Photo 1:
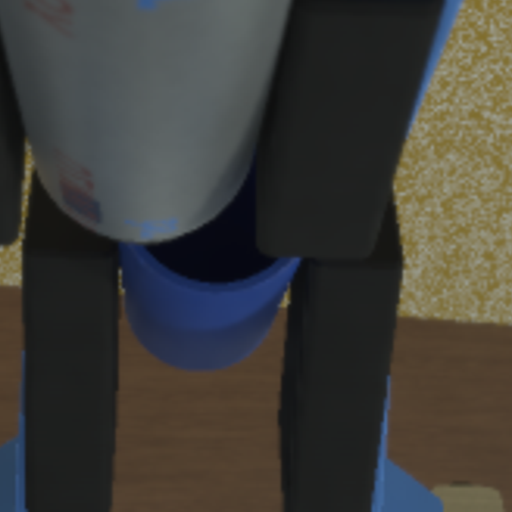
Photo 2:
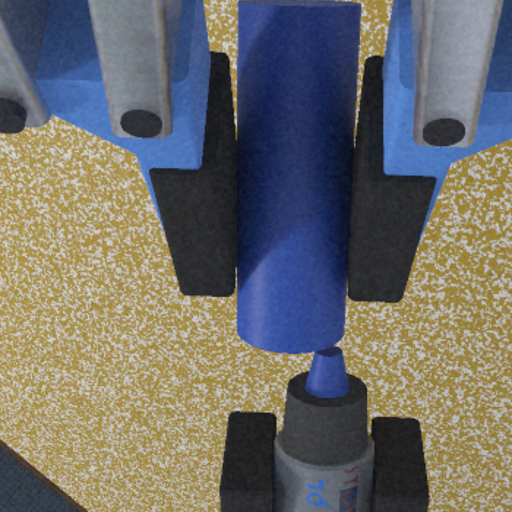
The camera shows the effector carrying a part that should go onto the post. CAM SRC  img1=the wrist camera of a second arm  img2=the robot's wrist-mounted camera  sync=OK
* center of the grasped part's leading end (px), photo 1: x=216, y=196
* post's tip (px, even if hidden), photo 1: x=142, y=184
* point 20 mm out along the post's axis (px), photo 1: x=142, y=230
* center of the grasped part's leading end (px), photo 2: x=290, y=331
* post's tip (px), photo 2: x=328, y=350
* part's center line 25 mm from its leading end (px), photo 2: x=294, y=185
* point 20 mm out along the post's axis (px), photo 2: x=334, y=237
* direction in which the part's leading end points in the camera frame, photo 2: [-0.02, 0.93, 0.37]
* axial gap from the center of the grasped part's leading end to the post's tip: 3 mm
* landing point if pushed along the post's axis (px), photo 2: x=289, y=349
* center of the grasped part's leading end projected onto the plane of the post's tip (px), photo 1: x=218, y=188
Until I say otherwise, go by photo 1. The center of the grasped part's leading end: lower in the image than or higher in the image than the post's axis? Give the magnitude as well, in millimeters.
0 mm
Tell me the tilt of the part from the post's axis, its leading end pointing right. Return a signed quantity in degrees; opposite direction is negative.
0
